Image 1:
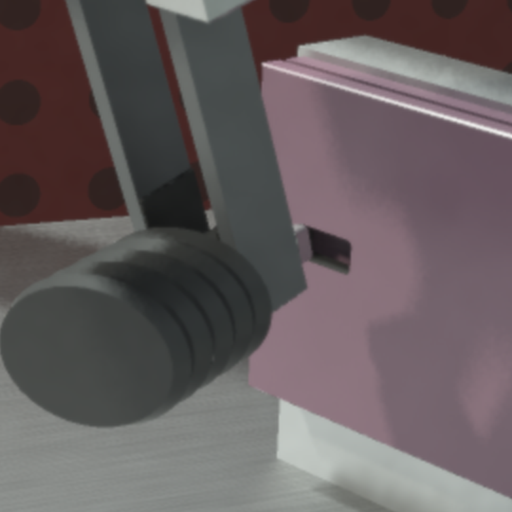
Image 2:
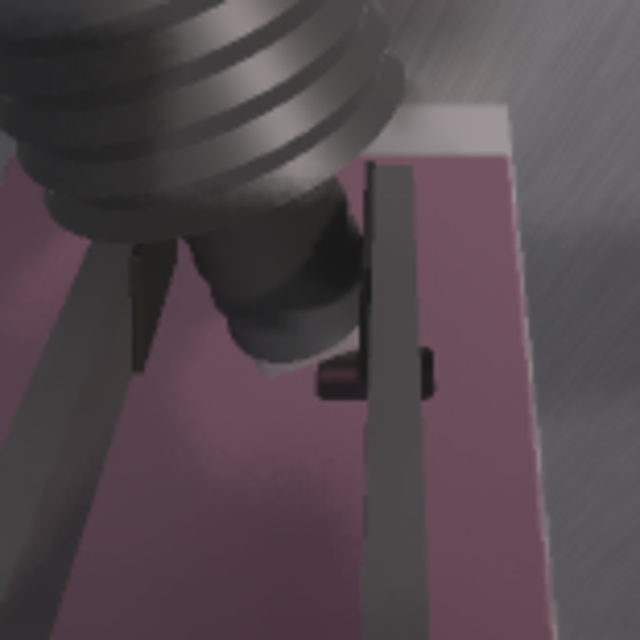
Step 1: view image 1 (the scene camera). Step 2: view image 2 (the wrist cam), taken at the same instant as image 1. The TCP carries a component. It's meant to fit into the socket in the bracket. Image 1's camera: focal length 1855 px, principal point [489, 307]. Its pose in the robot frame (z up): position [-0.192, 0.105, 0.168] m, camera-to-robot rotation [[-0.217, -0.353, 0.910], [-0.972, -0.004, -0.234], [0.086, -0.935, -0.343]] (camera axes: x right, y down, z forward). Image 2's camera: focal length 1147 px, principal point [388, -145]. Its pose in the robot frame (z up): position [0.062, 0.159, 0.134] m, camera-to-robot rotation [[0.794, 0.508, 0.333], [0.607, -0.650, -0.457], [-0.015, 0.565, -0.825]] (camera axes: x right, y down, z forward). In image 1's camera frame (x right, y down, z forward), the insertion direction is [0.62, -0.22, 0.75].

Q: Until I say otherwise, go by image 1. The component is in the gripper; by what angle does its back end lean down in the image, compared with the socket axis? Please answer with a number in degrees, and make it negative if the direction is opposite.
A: 10
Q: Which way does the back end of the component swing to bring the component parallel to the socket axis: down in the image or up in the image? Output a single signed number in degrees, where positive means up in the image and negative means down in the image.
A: 10
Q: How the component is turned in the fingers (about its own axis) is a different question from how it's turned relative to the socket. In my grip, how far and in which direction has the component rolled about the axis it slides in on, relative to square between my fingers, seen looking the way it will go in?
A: 11° counterclockwise
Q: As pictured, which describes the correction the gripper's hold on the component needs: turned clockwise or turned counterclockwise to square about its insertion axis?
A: It needs to be turned clockwise.
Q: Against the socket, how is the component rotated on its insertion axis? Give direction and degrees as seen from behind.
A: Anticlockwise 12°
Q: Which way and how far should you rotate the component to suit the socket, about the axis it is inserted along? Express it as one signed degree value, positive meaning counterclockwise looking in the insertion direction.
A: -12°
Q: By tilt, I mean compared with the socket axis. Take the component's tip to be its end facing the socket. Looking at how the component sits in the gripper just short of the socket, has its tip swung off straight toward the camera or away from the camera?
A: Its tip has swung 11° away from the camera.
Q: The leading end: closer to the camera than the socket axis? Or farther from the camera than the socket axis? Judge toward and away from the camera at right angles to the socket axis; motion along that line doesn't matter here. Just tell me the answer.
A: closer
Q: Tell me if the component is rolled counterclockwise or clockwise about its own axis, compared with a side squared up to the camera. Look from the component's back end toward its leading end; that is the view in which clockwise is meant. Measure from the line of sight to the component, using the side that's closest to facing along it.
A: clockwise
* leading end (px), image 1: [278, 241]
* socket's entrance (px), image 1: [323, 249]
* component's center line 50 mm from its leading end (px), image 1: [113, 339]
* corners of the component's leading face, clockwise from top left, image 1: [245, 225], [307, 225], [312, 257], [250, 257]
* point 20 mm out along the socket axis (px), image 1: [247, 270]
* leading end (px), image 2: [320, 336]
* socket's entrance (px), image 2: [375, 372]
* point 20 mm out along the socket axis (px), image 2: [370, 270]
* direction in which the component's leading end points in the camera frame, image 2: [0.26, 0.83, 0.49]
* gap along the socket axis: 17.7 mm
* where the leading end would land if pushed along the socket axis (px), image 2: [328, 425]
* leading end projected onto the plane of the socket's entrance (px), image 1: [345, 223]
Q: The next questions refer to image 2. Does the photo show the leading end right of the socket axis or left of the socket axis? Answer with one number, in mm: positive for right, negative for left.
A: -6.0
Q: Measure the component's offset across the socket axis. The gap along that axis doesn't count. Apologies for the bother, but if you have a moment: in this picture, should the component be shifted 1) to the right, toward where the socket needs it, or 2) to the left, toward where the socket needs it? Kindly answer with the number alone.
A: 1
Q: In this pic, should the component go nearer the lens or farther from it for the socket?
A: Farther
